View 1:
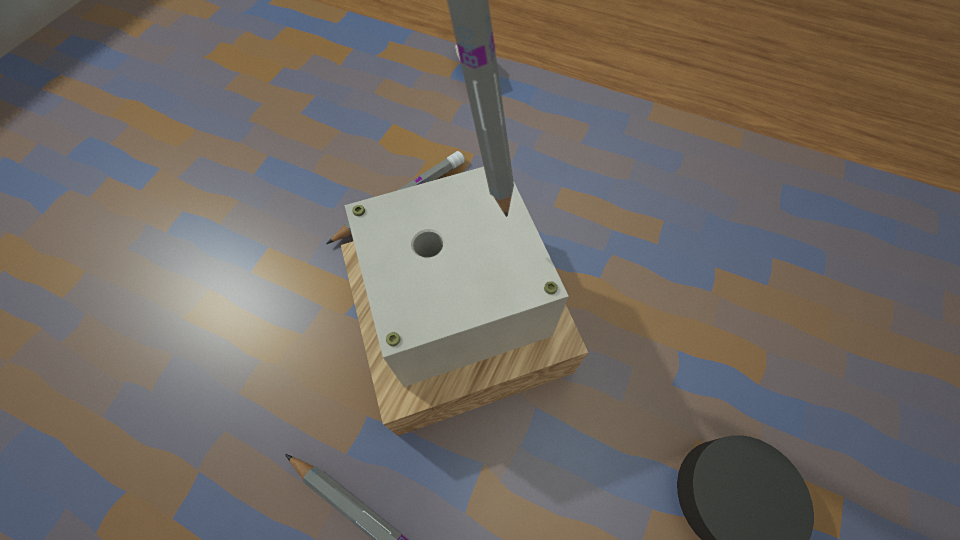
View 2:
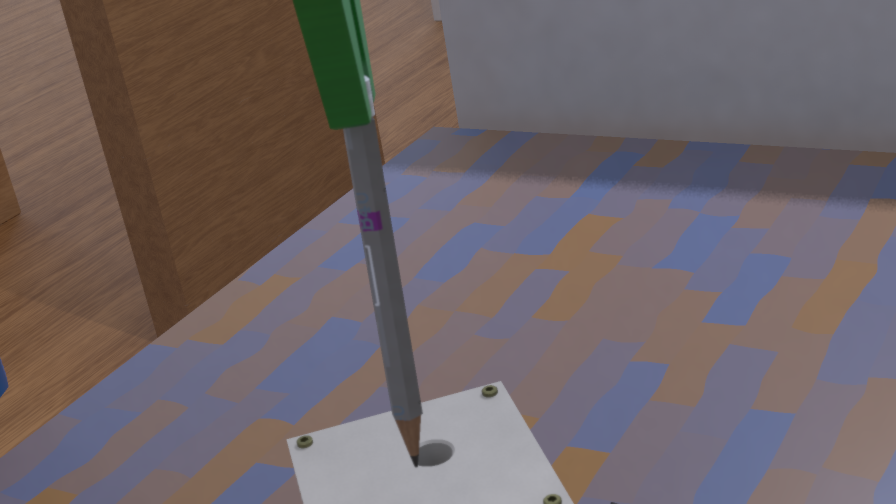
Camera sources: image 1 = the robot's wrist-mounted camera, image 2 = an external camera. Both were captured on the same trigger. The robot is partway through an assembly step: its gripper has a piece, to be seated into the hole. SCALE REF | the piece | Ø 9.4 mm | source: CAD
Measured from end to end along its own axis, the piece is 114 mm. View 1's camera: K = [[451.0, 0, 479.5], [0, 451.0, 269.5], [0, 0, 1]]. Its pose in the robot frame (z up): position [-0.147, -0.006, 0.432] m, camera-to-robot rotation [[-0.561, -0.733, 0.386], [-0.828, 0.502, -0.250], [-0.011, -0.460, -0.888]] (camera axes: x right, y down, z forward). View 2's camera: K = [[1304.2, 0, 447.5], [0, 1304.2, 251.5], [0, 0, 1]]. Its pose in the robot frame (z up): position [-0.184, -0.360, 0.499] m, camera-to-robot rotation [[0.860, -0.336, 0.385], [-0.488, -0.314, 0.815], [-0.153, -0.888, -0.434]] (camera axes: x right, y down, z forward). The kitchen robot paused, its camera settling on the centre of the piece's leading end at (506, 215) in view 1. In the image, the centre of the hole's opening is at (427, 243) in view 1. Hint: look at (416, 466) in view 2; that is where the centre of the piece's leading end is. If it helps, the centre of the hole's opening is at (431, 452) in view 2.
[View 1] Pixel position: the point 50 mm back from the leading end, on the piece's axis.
(489, 122)

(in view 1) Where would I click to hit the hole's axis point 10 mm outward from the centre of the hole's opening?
(425, 231)

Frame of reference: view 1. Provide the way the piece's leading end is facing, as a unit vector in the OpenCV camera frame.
[0.15, 0.45, 0.88]

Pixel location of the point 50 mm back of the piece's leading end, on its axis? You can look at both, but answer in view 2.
(389, 304)

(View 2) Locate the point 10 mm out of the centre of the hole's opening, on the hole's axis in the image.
(426, 426)

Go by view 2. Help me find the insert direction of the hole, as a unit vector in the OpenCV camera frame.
[0.15, 0.89, 0.43]

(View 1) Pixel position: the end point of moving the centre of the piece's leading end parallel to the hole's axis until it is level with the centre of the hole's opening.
(504, 240)

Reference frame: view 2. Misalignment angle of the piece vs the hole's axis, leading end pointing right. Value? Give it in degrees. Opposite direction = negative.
-2

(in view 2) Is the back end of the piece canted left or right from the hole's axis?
right

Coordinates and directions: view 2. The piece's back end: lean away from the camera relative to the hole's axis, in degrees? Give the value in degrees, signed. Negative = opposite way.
8

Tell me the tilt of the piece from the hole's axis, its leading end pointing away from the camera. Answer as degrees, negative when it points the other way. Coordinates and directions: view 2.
-8

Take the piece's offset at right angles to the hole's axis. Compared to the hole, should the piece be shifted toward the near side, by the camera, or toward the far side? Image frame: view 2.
Toward the far side, 32.8 mm.

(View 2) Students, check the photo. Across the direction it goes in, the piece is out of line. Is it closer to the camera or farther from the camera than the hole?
Closer
